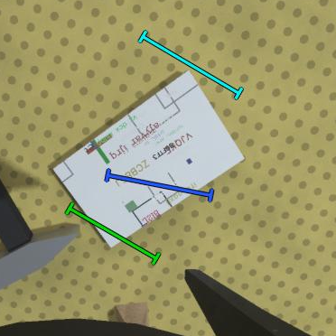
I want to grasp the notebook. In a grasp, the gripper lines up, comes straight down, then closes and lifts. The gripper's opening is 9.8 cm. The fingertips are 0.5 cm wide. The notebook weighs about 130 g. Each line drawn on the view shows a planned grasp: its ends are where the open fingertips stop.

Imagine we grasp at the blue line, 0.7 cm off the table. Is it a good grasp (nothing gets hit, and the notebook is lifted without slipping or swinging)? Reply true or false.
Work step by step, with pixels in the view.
Open fingertips: [107, 175] and [210, 195]
Way in: a finger hits the notebook at [103, 177].
Answer: false
